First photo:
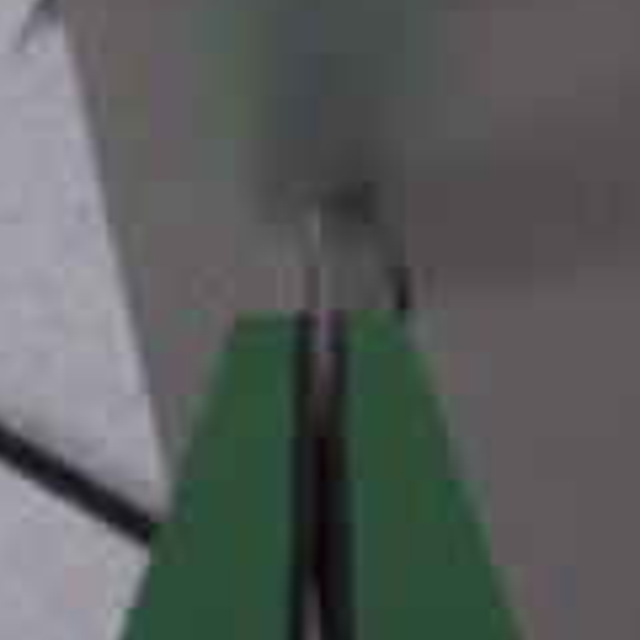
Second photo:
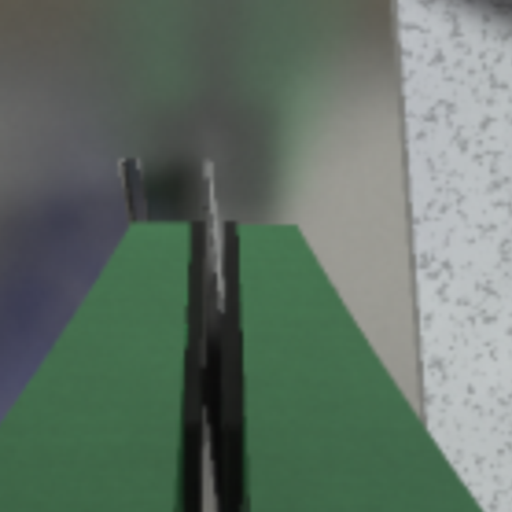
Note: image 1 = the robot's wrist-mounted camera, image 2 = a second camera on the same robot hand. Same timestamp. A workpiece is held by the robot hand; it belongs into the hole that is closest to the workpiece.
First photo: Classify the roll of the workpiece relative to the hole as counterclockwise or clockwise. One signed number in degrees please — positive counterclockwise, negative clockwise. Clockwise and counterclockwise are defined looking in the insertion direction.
-2
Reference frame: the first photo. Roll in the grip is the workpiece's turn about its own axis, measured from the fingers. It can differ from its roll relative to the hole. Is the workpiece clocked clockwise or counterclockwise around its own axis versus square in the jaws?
Counterclockwise
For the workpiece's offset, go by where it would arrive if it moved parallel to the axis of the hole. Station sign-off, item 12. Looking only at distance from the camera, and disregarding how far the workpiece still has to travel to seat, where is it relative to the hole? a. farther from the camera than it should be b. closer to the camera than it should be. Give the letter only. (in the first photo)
a
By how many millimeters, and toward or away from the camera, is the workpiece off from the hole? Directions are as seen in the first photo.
1 mm away from the camera.
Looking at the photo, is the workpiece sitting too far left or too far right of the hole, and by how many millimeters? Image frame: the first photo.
Too far left, 7 mm
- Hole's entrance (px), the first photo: (395, 254)
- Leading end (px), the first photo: (319, 275)
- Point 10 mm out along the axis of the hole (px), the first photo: (401, 330)
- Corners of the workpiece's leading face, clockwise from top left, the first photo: (308, 209), (315, 208), (330, 338), (324, 339)
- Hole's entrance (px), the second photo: (141, 237)
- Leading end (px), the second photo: (214, 232)
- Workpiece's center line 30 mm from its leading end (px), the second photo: (213, 406)
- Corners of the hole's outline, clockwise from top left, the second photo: (121, 162), (137, 160), (160, 308), (145, 310)
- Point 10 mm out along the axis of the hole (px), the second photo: (135, 286)
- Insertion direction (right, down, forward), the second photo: [0.01, -0.41, 0.91]
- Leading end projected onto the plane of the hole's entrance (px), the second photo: (214, 226)
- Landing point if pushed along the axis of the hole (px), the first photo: (319, 265)
